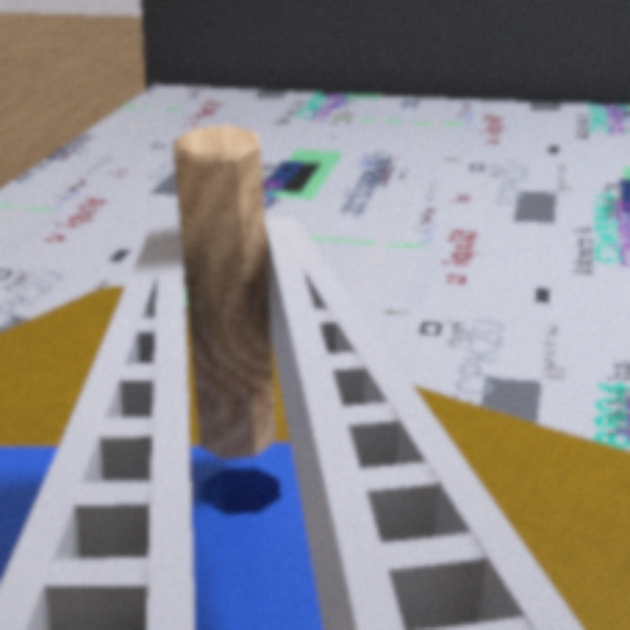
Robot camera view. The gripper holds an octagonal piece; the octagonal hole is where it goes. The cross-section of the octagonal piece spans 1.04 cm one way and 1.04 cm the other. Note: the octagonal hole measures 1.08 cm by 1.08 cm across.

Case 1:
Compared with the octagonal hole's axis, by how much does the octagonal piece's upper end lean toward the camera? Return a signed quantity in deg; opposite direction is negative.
3

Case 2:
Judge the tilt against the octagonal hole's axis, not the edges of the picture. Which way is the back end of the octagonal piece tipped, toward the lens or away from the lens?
Toward the lens

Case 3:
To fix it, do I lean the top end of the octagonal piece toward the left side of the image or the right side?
Right side

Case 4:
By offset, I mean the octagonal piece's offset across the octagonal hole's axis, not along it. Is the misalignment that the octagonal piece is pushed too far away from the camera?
Yes

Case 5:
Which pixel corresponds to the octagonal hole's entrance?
[240, 490]

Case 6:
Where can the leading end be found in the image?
[237, 439]

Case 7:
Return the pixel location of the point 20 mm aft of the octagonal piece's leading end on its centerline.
[229, 317]

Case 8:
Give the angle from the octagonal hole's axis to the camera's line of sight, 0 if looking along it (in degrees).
53

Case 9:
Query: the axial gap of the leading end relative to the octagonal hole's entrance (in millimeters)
5.9

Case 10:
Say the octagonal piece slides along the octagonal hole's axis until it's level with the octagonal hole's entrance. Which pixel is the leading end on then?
[237, 472]

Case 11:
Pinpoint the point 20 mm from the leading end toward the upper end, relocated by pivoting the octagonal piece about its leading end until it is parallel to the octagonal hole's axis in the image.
[235, 313]
